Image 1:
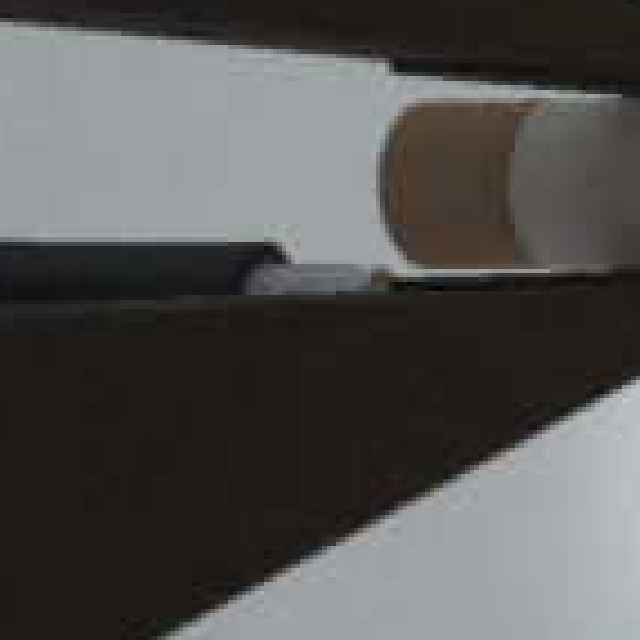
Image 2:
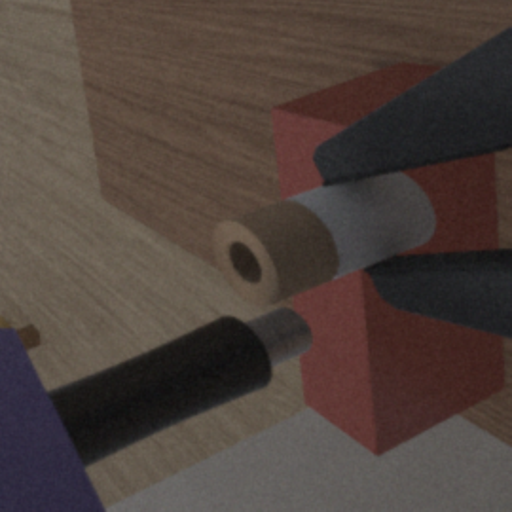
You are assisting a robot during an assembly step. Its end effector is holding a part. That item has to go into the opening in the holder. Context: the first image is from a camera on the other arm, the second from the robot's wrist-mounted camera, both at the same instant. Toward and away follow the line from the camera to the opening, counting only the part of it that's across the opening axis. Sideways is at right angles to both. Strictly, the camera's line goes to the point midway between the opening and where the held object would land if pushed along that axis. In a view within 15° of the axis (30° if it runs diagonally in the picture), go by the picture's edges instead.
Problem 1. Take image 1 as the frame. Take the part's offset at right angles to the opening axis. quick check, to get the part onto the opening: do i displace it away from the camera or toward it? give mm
away from the camera, 4.1 mm
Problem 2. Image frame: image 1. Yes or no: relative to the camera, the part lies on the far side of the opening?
No
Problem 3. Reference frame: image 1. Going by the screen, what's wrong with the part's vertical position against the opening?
It's low
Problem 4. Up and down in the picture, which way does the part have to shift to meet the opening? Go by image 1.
Up
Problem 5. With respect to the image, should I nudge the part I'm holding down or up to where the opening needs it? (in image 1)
up
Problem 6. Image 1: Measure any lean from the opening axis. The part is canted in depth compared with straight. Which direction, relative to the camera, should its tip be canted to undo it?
Toward the camera
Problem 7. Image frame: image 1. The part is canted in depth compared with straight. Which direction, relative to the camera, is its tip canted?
Away from the camera
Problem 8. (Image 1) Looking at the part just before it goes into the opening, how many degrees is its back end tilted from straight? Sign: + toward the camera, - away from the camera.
+7.5°
